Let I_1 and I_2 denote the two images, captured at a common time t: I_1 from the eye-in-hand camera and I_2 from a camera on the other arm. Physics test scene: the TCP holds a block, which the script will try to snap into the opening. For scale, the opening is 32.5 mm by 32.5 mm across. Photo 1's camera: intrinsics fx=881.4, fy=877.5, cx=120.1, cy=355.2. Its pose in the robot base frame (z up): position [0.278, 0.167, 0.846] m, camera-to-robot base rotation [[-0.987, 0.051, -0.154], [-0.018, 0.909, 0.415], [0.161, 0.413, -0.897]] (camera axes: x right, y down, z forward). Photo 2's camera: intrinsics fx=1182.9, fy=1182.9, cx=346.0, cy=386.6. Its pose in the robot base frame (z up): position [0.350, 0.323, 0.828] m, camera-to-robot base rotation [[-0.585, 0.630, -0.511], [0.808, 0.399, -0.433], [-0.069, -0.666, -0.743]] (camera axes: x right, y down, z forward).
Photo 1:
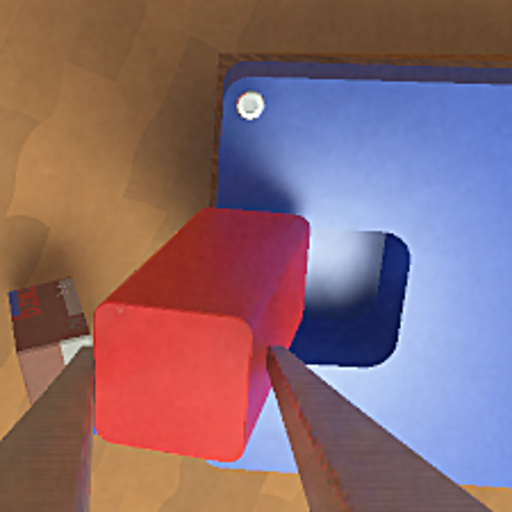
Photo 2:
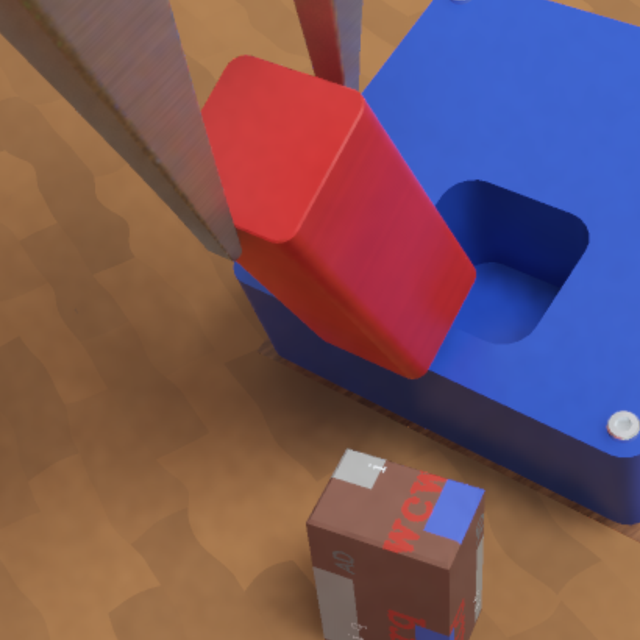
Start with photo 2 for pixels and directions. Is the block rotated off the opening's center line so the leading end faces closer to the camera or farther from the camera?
farther

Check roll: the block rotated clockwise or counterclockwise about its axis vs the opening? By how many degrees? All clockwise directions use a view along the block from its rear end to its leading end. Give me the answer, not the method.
counterclockwise, 1°

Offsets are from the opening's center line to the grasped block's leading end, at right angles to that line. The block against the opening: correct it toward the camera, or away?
away

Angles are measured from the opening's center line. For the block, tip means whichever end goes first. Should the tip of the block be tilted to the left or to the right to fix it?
The tip should be tilted to the left.

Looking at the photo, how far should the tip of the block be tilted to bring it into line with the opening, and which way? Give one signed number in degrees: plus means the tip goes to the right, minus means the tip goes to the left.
-10°
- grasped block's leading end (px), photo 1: (249, 266)
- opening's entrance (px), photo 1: (329, 299)
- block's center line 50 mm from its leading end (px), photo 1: (189, 352)
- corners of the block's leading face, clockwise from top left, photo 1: (195, 205), (312, 215), (301, 326), (191, 313)
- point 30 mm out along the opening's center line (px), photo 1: (346, 354)
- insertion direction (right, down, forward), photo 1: [0.10, -0.41, 0.91]
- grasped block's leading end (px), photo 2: (396, 302)
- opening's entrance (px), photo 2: (487, 258)
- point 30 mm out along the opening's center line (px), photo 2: (466, 159)
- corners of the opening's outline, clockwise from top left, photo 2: (459, 171), (602, 225), (517, 355), (373, 291)
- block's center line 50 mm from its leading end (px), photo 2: (294, 185)
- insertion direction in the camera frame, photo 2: [0.22, 0.48, 0.85]
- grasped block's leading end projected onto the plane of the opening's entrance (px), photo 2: (400, 315)
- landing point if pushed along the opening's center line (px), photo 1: (248, 260)

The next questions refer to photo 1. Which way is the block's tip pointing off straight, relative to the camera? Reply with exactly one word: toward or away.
away

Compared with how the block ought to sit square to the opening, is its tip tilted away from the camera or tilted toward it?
Away from the camera

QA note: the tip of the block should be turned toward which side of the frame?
Left

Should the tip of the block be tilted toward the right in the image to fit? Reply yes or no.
no
